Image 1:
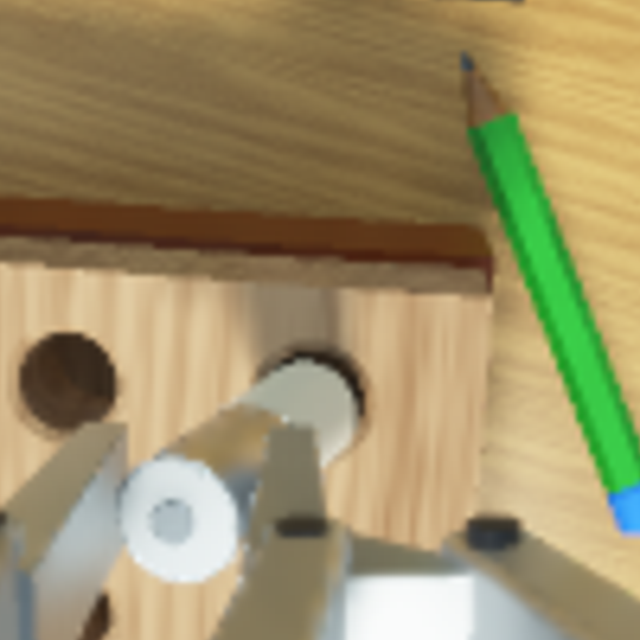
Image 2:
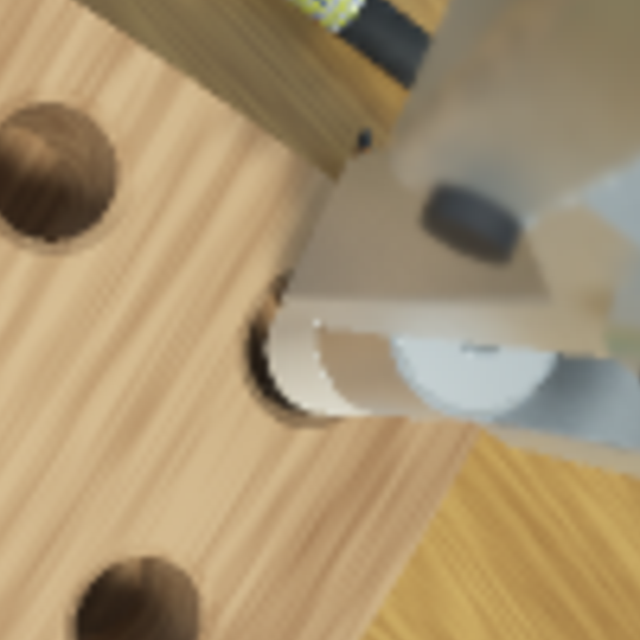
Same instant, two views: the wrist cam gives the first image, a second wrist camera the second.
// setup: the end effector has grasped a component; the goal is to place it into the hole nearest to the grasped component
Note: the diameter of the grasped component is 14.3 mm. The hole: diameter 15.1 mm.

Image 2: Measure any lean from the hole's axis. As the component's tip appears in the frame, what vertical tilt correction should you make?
Tip tilted up

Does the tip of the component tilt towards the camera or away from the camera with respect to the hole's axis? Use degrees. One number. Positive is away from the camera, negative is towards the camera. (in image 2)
12

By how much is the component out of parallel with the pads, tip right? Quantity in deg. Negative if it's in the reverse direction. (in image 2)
15
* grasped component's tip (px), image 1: (307, 411)
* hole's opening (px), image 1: (311, 404)
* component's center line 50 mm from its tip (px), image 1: (174, 521)
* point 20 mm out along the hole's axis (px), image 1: (299, 438)
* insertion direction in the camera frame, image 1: [0.06, -0.01, 1.00]
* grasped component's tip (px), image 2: (329, 348)
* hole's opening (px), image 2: (313, 347)
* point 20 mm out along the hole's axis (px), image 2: (393, 355)
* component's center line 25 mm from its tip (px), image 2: (390, 337)
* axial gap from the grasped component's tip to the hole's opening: 4.7 mm
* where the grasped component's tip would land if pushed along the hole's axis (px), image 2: (312, 346)
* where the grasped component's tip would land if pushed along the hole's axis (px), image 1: (309, 404)

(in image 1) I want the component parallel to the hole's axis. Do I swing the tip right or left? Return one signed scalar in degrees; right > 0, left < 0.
-12

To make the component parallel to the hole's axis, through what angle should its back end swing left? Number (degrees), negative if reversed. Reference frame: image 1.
-12
